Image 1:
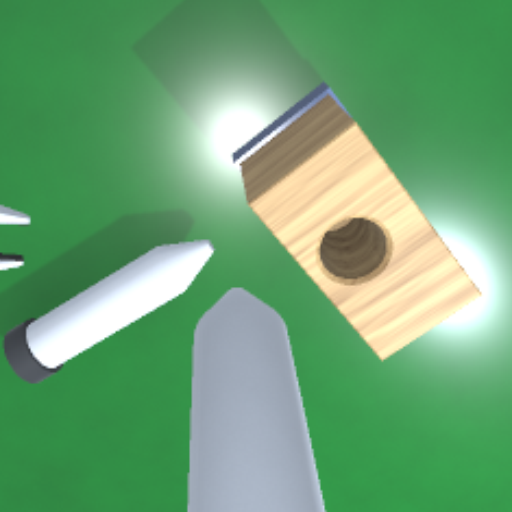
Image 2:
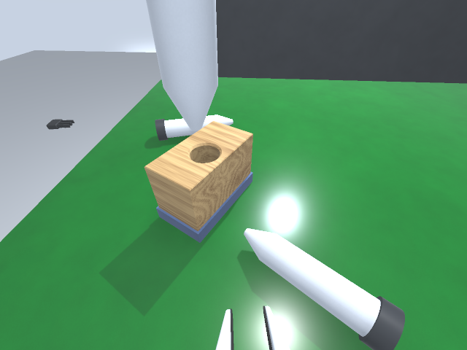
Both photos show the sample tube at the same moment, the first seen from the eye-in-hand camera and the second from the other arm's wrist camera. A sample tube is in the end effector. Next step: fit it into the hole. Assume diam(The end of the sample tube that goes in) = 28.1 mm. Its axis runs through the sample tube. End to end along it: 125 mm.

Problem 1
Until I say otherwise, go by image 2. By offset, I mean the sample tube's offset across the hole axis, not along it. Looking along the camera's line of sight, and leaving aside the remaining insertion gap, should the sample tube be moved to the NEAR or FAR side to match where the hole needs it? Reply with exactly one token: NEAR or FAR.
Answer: FAR
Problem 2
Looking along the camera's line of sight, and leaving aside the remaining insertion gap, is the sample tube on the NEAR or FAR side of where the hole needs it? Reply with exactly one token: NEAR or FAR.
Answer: NEAR
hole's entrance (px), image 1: (354, 250)
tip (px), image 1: (237, 296)
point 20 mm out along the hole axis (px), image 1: (365, 272)
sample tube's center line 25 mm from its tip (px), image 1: (240, 339)
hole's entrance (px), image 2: (204, 152)
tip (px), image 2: (195, 127)
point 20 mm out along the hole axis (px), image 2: (202, 134)
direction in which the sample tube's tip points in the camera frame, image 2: [-0.02, 0.74, 0.67]
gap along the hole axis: 57.8 mm
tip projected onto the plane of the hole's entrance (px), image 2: (204, 193)
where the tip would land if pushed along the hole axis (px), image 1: (229, 228)
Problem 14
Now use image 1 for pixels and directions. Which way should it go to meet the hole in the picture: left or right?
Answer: Right
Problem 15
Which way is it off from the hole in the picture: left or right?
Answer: Left
